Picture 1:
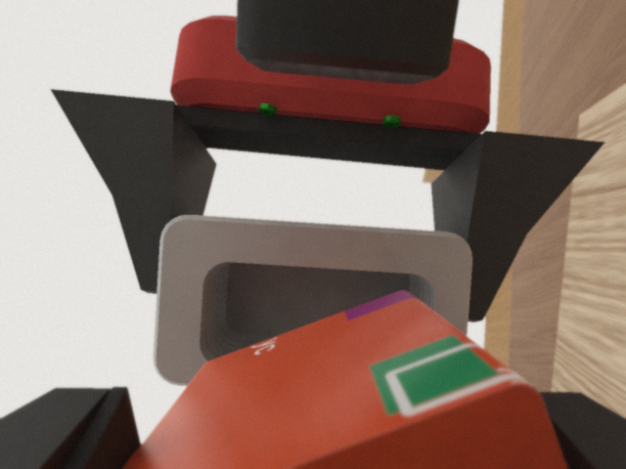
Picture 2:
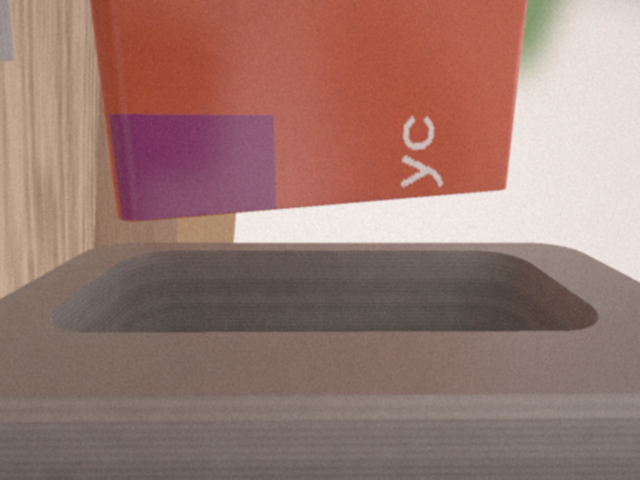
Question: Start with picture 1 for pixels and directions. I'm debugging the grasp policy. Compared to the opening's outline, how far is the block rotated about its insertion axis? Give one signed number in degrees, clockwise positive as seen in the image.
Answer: -24°
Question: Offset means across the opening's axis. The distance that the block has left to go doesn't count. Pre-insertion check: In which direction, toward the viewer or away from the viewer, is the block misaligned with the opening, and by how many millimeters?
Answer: Away from the viewer, 6.8 mm
